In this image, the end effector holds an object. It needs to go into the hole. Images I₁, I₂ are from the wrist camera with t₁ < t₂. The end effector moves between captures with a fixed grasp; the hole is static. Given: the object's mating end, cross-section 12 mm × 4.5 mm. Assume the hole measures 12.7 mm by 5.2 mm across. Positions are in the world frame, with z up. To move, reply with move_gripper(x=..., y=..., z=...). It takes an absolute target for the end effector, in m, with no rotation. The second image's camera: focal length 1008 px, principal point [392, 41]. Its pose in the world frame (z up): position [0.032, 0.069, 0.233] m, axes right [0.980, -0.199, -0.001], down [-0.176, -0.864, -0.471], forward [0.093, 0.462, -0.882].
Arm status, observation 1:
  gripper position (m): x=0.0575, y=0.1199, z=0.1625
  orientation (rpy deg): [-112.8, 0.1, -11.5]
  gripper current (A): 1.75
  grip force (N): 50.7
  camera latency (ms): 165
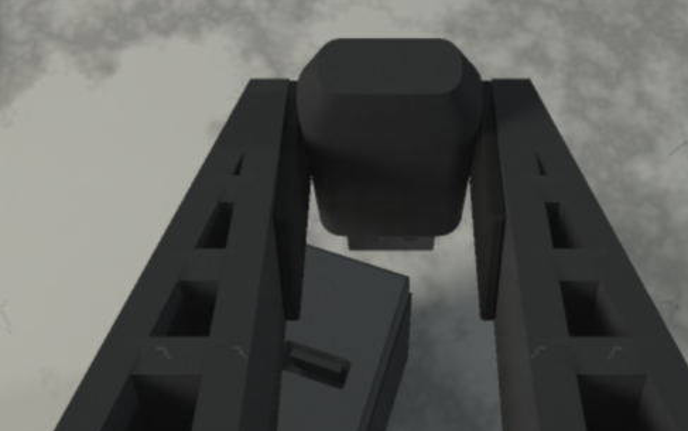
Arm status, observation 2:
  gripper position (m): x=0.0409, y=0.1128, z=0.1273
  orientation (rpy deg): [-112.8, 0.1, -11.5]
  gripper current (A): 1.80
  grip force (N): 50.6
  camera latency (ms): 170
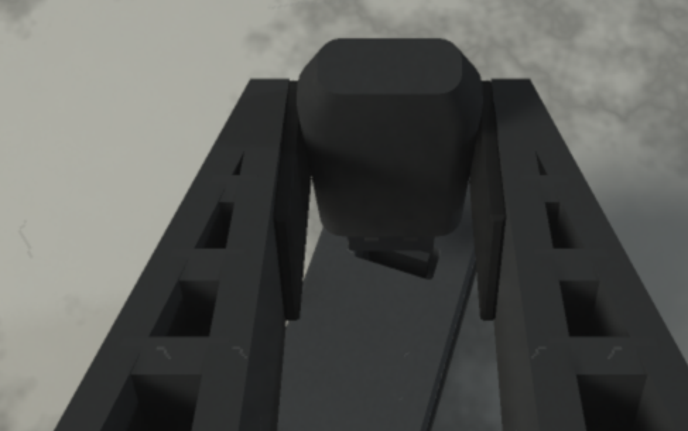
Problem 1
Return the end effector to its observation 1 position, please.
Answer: move_gripper(x=0.0575, y=0.1199, z=0.1625)

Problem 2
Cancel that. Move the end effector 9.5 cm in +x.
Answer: move_gripper(x=0.1359, y=0.1128, z=0.1273)

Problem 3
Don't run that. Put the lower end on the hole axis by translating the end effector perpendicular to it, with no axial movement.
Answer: move_gripper(x=0.0421, y=0.1140, z=0.1273)
